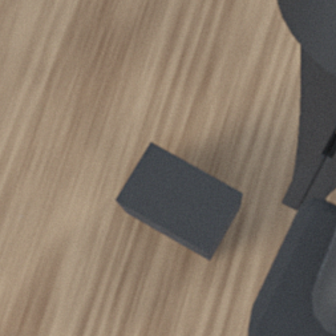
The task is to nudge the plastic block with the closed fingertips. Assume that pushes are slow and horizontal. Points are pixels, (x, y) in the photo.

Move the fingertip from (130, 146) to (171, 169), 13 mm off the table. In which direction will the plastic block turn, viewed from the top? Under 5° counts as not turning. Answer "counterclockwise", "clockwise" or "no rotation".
clockwise

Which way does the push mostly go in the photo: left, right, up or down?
right
